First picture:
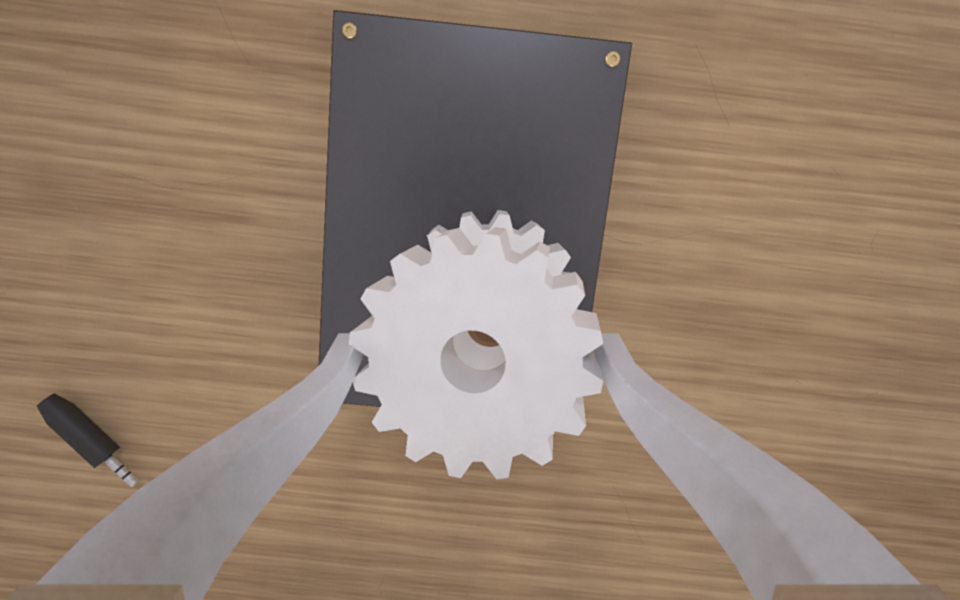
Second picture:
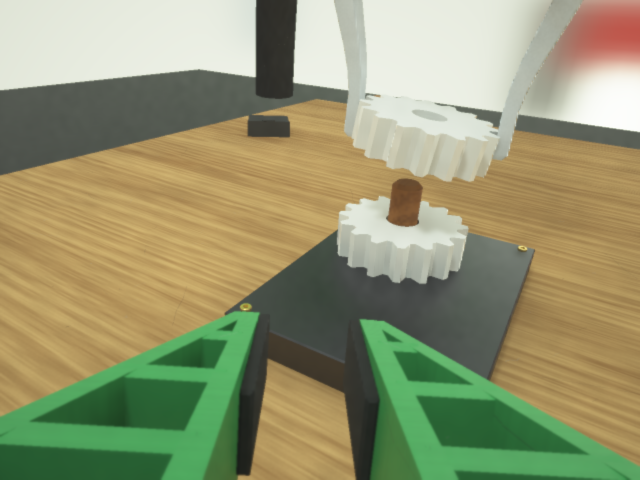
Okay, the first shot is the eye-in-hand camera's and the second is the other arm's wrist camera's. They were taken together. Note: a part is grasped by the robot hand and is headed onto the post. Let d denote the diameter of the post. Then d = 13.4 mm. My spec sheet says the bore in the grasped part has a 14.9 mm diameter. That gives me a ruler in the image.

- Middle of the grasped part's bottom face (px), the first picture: [482, 341]
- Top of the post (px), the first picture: [490, 325]
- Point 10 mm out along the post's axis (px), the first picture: [491, 336]
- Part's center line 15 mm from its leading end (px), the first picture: [473, 360]
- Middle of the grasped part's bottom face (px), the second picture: [418, 152]
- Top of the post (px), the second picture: [408, 182]
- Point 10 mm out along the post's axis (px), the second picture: [411, 159]
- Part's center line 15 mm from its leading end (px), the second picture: [428, 117]
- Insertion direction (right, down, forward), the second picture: [-0.05, 0.89, 0.45]
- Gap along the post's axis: 13.4 mm
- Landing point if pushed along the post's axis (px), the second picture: [413, 182]
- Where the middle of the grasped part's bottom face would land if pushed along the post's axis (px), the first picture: [482, 327]
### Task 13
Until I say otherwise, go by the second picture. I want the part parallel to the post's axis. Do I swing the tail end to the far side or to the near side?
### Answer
Far side
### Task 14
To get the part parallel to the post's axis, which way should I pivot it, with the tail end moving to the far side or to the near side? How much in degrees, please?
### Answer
Far side, 2°
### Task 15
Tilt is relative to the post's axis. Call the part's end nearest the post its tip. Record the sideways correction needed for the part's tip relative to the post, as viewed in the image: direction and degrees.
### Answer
Right, 8°
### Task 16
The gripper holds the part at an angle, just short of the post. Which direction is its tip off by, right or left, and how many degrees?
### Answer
Left, 8 degrees
